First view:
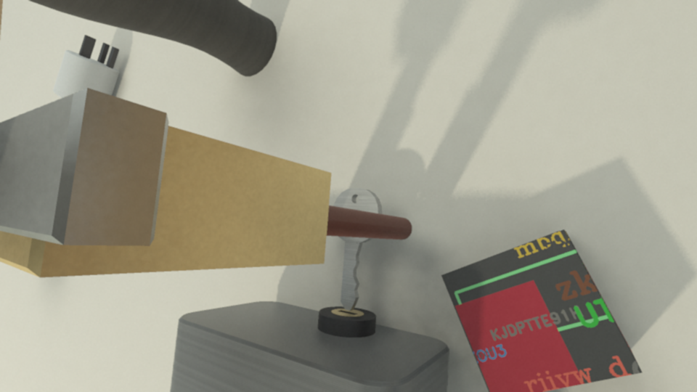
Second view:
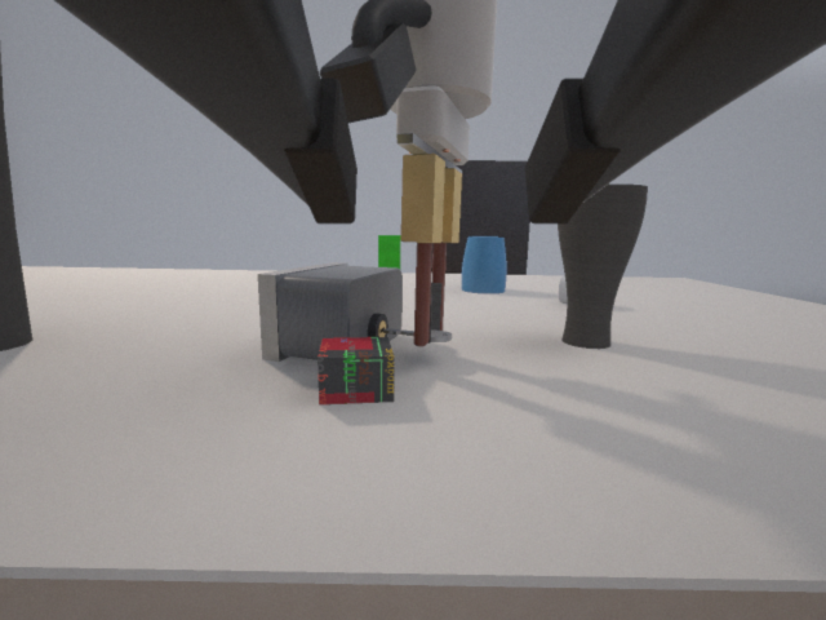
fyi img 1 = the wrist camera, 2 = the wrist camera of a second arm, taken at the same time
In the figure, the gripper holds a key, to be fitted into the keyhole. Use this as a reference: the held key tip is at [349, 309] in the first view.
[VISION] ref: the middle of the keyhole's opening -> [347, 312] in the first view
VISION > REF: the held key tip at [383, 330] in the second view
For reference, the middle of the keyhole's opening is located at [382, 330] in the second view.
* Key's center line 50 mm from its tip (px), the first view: [357, 196]
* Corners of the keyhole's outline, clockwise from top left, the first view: [337, 311], [341, 310], [358, 313], [354, 315]
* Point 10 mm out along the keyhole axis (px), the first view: [349, 289]
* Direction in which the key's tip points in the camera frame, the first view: [-0.08, 0.99, -0.10]
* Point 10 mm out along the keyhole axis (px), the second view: [394, 331]
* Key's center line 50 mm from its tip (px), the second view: [446, 337]
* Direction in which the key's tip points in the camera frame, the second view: [-0.95, -0.08, 0.31]
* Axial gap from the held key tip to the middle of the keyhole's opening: 1.2 mm
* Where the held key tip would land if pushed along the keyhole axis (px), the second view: [382, 330]
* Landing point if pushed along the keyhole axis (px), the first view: [349, 312]
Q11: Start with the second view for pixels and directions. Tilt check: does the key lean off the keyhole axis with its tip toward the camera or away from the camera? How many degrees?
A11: 0 deg
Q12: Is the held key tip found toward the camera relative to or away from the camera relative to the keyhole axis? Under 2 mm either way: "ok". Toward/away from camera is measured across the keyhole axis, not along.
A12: ok
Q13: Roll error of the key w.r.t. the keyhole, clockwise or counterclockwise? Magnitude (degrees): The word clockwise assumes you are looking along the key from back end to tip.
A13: Clockwise, 2 deg
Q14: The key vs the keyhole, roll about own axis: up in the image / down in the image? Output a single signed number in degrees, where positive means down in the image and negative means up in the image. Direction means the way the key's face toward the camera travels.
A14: -2
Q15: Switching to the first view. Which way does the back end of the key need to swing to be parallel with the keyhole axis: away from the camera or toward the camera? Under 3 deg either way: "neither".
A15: neither
